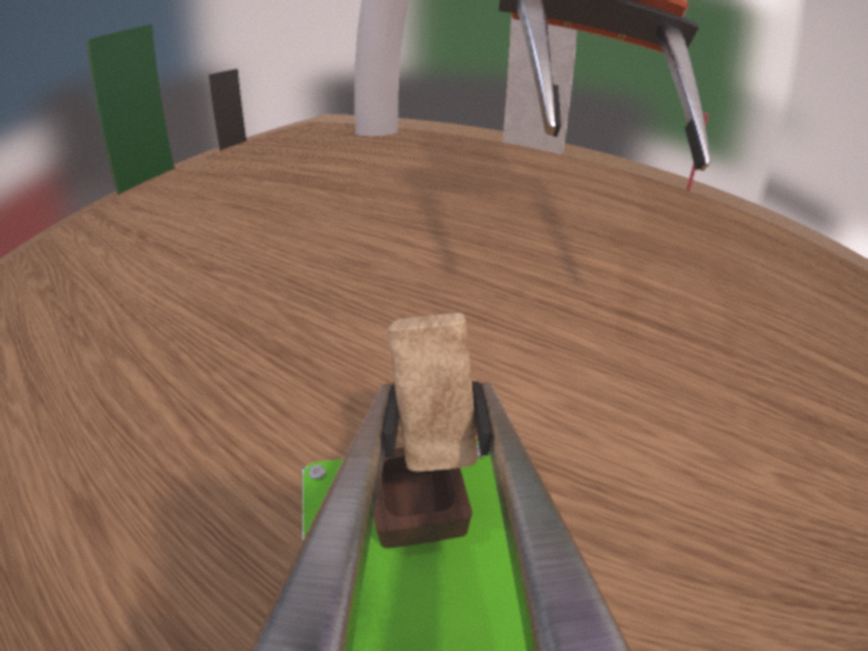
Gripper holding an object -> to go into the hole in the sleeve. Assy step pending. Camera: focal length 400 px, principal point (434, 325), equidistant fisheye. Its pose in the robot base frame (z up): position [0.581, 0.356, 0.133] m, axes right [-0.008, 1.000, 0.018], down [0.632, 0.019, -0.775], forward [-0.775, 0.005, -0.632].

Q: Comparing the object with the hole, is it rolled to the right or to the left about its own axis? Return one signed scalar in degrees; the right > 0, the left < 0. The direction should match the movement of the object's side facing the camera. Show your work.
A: Across its tip, its midline runs from (408, 456) to (476, 450)
Matched to the hole, that would run from (408, 459) to (475, 447)
So it's rolled about 11° to the left
Final answer: -11
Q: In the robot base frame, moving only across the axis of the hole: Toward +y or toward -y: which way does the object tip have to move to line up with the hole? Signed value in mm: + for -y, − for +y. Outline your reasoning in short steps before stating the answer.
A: Move to the right ≈ -7.1 mm, along [0.00, 1.00, 0.00]
Move further from the camera ≈ -3.2 mm, along [-1.00, 0.00, 0.00]
y: -7.1 × 1.0 + -3.2 × 0.0 = -7.1 mm
Final answer: 7.1
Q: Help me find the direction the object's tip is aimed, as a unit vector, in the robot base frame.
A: [0.50, 0.13, -0.85]
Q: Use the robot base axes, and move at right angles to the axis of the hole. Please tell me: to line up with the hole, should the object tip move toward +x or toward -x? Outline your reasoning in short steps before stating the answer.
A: Move to the right ≈ -7.1 mm, along [0.00, 1.00, 0.00]
Move further from the camera ≈ -3.2 mm, along [-1.00, 0.00, 0.00]
x: -7.1 × 0.0 + -3.2 × -1.0 = 3.2 mm
Final answer: +x
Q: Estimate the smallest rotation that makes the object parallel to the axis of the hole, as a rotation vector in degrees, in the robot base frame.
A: [-8, 30, 0]
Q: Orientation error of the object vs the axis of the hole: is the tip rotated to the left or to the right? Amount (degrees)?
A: Right, 7°
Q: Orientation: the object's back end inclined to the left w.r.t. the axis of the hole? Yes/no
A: Yes
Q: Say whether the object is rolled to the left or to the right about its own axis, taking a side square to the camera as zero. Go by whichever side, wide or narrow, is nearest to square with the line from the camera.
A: Left
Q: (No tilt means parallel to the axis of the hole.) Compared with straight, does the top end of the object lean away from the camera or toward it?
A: away
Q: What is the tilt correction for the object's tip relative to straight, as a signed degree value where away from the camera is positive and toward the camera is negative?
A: +31°
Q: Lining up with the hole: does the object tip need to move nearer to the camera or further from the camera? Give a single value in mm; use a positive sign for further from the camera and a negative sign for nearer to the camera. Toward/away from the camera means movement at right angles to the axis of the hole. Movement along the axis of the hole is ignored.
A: -3.2
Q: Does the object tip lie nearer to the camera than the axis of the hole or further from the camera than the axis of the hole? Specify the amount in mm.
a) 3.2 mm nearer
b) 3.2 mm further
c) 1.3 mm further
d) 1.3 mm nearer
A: b
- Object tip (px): (442, 453)
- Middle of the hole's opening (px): (417, 483)
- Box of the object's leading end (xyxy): [405, 436, 479, 472]
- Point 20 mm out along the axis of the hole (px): (416, 447)
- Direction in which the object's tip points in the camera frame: [0.11, 0.98, 0.15]
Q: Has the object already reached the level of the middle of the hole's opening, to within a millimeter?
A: No
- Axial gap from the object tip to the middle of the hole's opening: 12.1 mm
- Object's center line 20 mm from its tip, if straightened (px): (445, 409)
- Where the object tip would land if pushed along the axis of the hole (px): (441, 474)
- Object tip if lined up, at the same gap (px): (416, 462)
